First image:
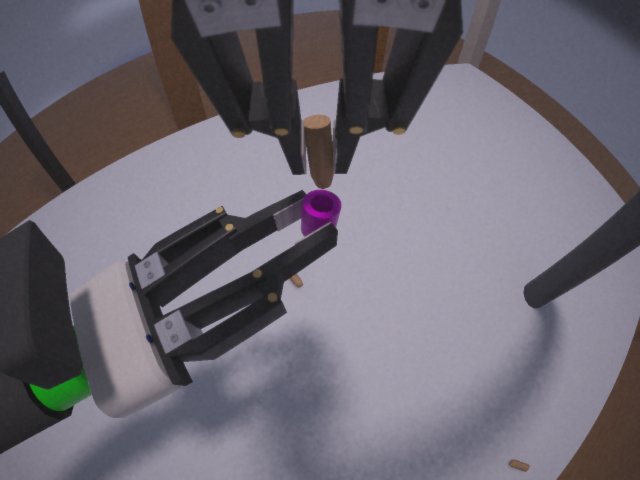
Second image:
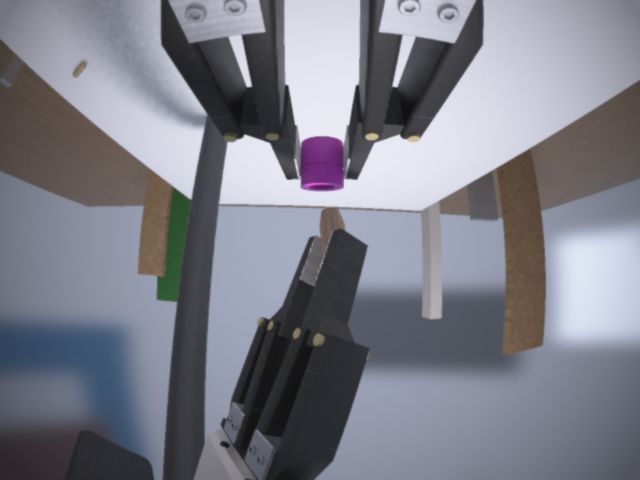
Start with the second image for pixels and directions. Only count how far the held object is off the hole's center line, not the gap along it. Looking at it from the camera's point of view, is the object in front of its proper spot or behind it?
behind
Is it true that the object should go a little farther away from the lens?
No
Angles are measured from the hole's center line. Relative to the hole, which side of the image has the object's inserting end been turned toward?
Left
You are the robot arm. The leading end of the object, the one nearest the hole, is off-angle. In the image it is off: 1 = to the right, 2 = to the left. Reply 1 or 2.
2
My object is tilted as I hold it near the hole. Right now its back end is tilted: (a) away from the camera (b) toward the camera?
b
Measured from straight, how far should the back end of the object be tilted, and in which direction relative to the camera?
9°, away from the camera
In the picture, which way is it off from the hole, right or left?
right
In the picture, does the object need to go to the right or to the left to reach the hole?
It needs to go to the left.
